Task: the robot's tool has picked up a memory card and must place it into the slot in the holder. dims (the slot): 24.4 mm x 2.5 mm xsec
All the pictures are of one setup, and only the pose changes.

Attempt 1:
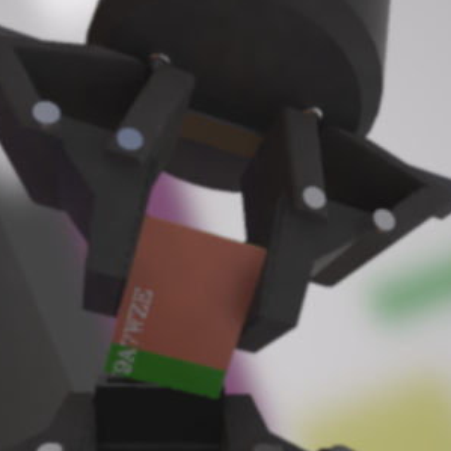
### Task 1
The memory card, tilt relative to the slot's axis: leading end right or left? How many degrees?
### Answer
left, 14°
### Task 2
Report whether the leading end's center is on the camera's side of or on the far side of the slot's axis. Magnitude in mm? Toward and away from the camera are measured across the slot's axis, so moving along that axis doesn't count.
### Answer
camera's side, 11.3 mm
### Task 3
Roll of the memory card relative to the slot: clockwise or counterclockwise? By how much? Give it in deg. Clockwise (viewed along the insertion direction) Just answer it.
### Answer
counterclockwise, 2°
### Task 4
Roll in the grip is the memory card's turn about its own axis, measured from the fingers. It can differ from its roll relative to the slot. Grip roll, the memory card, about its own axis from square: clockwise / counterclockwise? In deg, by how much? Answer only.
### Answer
0°
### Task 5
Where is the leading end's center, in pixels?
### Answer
(161, 383)
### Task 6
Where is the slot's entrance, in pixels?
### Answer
(160, 380)
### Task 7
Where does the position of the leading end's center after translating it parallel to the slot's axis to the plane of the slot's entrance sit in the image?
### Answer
(161, 401)
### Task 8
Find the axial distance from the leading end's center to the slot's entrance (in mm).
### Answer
3.9 mm

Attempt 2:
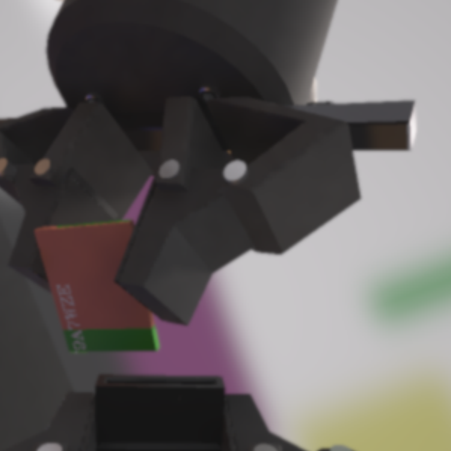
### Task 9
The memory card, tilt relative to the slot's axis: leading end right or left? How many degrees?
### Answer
right, 12°
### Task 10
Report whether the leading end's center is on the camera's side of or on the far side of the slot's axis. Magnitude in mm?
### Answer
far side, 12.9 mm
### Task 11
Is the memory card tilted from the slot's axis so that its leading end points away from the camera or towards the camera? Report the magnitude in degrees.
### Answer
away, 8°
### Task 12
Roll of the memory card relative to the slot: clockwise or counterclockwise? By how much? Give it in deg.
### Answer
clockwise, 19°
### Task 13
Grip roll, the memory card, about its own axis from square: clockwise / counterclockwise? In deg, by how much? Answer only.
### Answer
counterclockwise, 14°
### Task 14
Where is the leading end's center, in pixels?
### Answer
(113, 350)
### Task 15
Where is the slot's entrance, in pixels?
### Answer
(160, 380)
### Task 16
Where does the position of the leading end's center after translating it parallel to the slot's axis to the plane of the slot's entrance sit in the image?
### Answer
(113, 361)
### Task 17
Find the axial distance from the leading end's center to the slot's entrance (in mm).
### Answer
3.0 mm

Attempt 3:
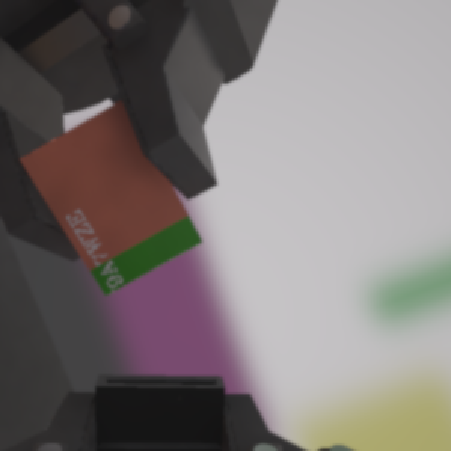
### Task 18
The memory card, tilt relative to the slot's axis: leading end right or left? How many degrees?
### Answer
right, 31°
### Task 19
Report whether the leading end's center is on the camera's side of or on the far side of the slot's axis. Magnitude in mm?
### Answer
far side, 0.6 mm
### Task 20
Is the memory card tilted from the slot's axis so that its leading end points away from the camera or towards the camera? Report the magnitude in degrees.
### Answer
away, 3°
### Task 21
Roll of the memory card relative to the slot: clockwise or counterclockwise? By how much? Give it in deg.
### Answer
counterclockwise, 1°
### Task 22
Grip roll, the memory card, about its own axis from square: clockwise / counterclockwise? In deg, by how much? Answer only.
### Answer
counterclockwise, 11°
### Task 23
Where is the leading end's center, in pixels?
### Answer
(153, 268)
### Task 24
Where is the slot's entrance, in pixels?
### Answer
(160, 380)
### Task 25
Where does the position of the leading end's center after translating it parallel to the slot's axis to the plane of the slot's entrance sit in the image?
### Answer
(152, 379)
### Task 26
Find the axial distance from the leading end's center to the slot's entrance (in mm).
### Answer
25.7 mm

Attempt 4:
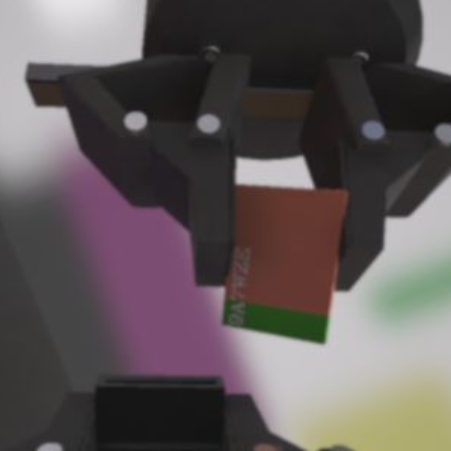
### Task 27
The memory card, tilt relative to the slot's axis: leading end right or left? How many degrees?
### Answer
left, 2°
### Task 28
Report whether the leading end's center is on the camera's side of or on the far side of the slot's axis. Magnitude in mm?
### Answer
far side, 2.6 mm
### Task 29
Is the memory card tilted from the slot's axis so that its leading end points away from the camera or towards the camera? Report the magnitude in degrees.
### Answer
towards, 1°
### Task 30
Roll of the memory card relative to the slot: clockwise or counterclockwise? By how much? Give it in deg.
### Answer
clockwise, 30°
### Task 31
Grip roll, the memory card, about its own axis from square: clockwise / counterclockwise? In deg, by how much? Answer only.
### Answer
clockwise, 26°
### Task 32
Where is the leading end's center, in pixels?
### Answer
(272, 333)
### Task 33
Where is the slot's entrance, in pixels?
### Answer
(160, 380)
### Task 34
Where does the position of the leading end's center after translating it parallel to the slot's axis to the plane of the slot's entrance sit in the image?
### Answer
(268, 382)
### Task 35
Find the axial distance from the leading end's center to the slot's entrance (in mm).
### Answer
11.8 mm

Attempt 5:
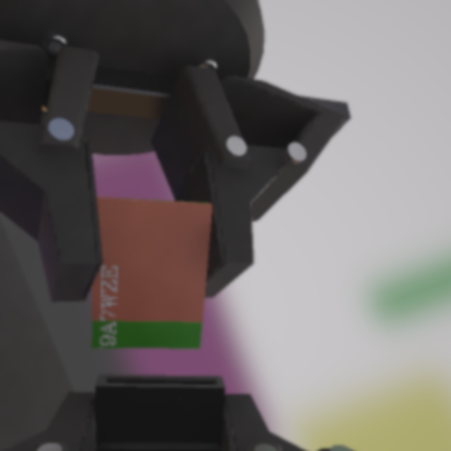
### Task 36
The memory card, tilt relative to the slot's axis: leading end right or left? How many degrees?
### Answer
left, 2°
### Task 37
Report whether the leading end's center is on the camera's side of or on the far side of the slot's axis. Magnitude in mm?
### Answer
camera's side, 0.8 mm
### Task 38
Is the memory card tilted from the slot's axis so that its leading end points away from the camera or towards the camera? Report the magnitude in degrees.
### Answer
away, 3°
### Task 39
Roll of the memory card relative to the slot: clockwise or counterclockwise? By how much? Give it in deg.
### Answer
counterclockwise, 8°
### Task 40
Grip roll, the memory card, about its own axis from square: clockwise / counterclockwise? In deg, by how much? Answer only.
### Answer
clockwise, 10°
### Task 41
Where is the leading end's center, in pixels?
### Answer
(146, 347)
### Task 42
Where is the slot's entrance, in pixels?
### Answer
(160, 380)
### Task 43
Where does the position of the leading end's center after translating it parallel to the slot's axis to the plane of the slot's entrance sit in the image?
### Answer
(146, 381)
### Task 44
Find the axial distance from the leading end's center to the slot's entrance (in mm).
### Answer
8.2 mm

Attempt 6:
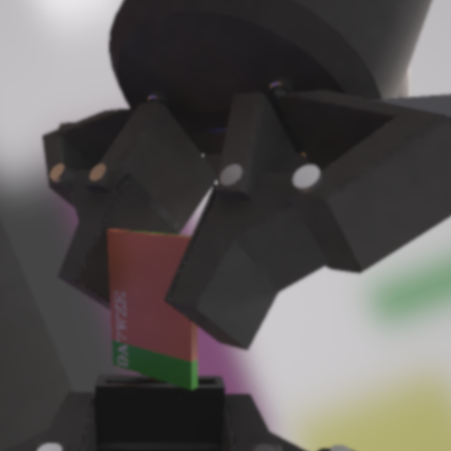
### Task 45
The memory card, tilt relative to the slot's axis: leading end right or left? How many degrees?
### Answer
right, 2°
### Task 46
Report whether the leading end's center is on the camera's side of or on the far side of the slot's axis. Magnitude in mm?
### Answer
camera's side, 1.1 mm
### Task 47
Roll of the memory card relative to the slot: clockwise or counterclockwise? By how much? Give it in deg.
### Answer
clockwise, 42°
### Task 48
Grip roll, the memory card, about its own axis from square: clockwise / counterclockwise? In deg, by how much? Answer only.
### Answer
0°
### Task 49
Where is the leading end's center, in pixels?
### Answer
(152, 376)
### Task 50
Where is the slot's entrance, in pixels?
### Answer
(160, 380)
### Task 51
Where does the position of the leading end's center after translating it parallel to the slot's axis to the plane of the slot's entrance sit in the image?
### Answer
(152, 382)
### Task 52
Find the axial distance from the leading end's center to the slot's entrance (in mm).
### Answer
1.6 mm

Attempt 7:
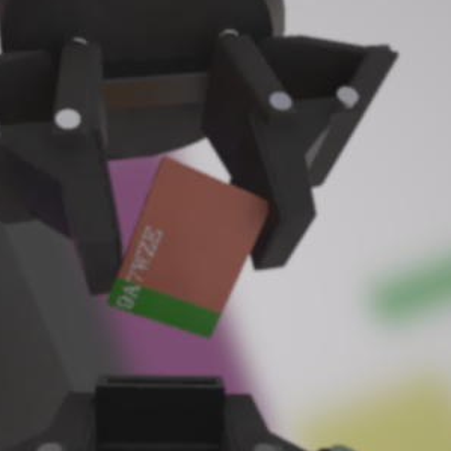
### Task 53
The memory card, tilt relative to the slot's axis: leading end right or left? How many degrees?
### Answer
left, 21°
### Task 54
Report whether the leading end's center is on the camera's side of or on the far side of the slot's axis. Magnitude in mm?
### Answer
camera's side, 2.6 mm
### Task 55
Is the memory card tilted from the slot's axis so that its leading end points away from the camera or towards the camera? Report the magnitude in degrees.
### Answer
away, 3°
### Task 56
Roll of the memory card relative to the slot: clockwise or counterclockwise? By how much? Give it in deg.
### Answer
counterclockwise, 9°
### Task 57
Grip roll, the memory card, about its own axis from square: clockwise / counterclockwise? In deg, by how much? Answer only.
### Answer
clockwise, 2°
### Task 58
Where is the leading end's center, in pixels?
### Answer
(159, 321)
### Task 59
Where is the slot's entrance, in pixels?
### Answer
(160, 380)
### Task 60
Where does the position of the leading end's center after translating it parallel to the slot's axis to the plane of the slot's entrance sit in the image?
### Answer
(158, 385)
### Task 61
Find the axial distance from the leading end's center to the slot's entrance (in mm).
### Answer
14.8 mm

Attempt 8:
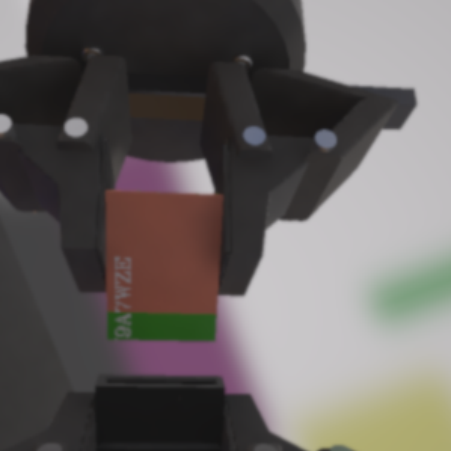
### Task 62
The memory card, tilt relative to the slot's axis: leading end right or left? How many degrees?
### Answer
0°
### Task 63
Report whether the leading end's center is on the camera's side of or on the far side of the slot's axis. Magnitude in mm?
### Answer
0.0 mm
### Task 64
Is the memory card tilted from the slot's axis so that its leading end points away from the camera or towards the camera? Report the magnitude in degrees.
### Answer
0°
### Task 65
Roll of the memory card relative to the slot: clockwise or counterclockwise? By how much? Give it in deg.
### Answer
0°
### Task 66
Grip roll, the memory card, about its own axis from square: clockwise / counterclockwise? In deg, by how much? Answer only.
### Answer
0°
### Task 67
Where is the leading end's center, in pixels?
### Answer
(161, 339)
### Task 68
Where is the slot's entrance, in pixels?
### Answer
(160, 380)
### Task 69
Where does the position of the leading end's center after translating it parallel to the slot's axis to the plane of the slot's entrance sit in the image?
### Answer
(160, 380)
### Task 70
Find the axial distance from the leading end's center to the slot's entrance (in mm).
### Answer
9.8 mm
